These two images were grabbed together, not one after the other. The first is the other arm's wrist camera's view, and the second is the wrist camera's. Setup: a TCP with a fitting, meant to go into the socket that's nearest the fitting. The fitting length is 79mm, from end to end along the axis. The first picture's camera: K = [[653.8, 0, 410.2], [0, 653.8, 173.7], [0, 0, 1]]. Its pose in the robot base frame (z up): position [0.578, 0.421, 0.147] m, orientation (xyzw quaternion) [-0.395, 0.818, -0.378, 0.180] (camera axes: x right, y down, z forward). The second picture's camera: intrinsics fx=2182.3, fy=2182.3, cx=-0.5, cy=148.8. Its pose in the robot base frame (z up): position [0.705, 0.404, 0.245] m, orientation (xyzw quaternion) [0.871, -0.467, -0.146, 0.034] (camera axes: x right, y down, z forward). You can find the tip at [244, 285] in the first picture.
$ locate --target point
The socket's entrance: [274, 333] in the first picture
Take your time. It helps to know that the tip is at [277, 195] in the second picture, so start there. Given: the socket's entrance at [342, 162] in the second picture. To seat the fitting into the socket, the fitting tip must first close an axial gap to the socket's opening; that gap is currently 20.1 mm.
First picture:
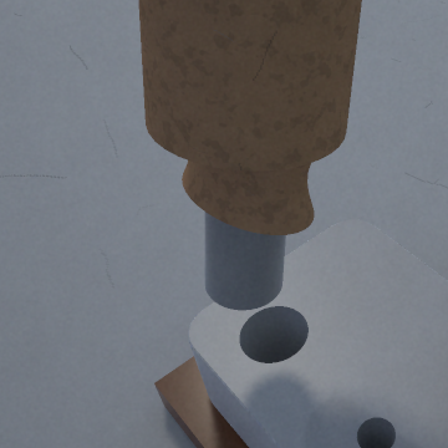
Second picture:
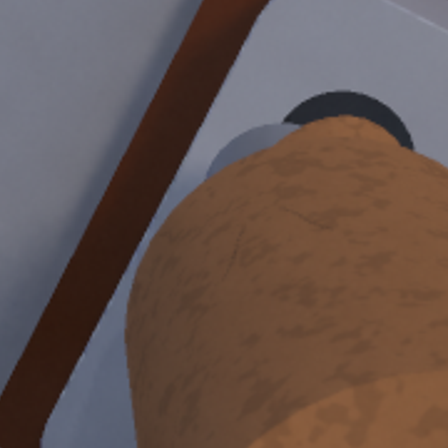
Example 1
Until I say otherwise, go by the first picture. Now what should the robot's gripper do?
Swing the fitting's rear end 11° left and 6° to the near side, pivoting on its tip. Shift the fitting 3.4 mm right and 2.8 mm to the far side. Then push it straight in.
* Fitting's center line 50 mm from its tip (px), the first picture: [252, 24]
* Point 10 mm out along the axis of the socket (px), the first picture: [267, 303]
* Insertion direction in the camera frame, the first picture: [0.00, 0.76, 0.65]
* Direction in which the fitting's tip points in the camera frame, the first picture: [-0.15, 0.85, 0.50]
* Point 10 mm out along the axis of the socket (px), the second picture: [334, 183]
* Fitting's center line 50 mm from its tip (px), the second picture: [359, 416]
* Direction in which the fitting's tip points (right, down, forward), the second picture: [0.01, -0.28, 0.96]
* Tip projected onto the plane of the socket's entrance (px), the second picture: [298, 151]
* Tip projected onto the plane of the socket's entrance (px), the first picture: [260, 349]
